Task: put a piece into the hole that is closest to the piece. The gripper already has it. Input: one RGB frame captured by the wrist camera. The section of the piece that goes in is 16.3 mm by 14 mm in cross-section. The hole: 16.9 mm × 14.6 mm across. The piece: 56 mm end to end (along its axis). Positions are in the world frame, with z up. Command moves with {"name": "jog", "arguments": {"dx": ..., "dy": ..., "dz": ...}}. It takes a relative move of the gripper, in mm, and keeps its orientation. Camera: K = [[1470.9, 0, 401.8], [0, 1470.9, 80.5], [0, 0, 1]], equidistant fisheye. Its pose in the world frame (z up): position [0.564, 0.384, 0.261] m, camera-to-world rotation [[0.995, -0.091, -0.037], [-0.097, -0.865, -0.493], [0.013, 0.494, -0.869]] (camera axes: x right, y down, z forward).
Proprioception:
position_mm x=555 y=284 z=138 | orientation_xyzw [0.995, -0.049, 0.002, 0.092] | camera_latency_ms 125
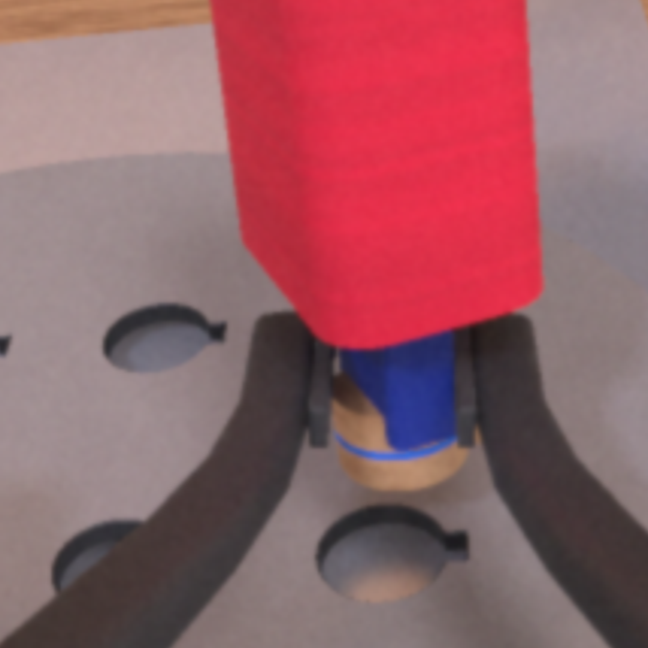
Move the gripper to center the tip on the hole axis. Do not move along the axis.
{"name": "jog", "arguments": {"dx": -4, "dy": 0, "dz": 2}}
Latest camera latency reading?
125 ms
